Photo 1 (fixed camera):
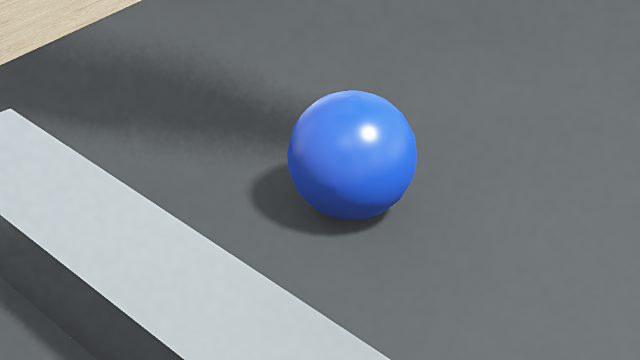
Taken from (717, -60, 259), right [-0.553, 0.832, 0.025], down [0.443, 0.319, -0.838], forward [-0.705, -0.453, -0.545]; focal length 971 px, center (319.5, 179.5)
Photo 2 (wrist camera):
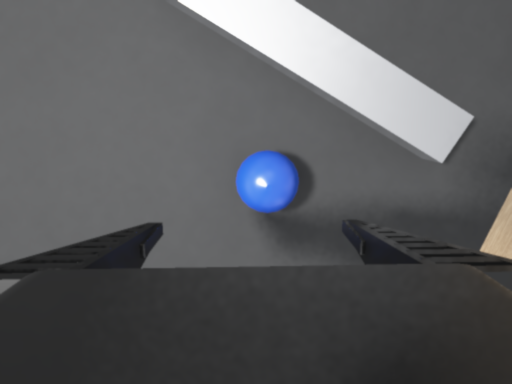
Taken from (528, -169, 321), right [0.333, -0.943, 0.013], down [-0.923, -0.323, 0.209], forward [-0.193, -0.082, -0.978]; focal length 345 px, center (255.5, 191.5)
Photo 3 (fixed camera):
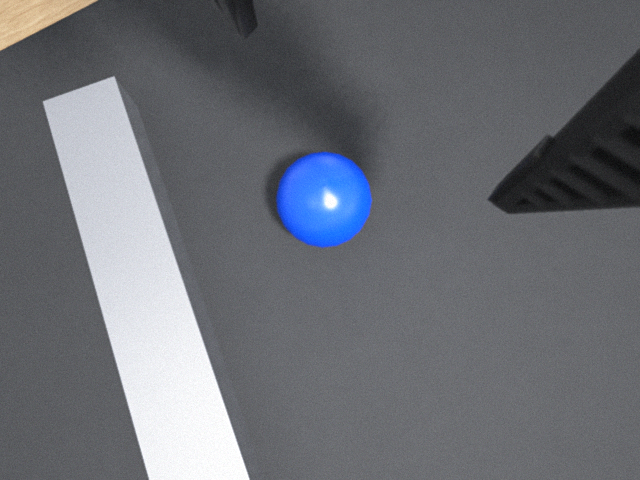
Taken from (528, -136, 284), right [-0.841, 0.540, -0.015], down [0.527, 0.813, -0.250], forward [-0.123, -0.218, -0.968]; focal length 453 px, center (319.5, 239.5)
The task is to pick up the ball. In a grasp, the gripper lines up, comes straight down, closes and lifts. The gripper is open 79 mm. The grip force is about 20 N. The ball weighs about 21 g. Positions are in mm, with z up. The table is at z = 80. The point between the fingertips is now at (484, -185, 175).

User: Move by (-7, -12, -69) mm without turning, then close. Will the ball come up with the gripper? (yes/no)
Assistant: no

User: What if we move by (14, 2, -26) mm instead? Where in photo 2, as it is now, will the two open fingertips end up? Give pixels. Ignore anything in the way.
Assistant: (180, 186) and (336, 184)

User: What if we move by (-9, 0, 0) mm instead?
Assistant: (157, 246) and (334, 243)

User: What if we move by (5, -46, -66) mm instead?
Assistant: (260, 211) and (384, 209)

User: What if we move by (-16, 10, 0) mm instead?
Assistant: (130, 253) and (307, 251)
